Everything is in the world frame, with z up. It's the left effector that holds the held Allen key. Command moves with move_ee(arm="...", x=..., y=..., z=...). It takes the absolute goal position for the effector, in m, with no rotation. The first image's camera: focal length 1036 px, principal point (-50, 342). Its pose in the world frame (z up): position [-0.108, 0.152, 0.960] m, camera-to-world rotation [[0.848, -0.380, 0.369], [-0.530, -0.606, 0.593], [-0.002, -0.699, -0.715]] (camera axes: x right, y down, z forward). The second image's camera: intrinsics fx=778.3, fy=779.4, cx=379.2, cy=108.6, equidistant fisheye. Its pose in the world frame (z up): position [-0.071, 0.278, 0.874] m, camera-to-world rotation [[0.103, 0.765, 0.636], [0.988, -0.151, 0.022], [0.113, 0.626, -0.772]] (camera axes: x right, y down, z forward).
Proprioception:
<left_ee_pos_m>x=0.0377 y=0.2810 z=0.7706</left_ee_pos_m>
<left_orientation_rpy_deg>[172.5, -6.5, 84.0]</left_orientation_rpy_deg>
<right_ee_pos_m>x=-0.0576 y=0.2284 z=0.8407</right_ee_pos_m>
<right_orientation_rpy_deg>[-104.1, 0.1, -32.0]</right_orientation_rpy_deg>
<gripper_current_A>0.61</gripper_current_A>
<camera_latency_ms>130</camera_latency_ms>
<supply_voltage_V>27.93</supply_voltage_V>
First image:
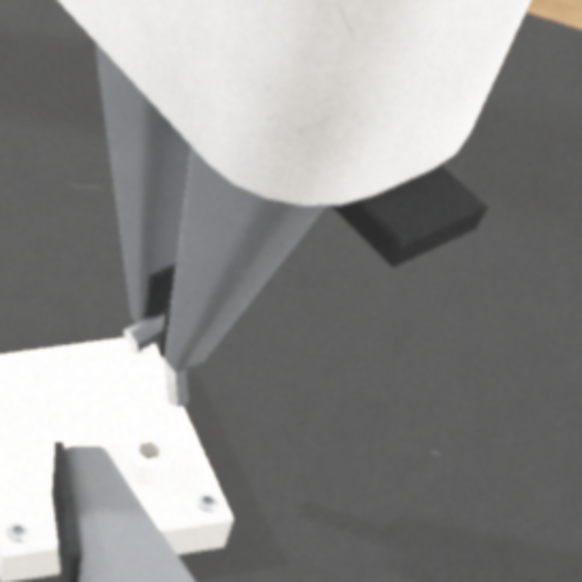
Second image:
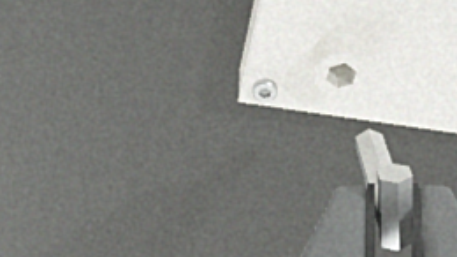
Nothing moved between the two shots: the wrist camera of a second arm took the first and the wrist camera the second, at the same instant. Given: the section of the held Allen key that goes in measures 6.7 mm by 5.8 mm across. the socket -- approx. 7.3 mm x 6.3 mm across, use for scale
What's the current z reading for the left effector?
0.7706

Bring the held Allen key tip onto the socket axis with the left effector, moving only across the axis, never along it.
move_ee(arm="left", x=0.0264, y=0.2771, z=0.7706)

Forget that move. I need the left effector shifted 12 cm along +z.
move_ee(arm="left", x=0.0377, y=0.2810, z=0.8906)
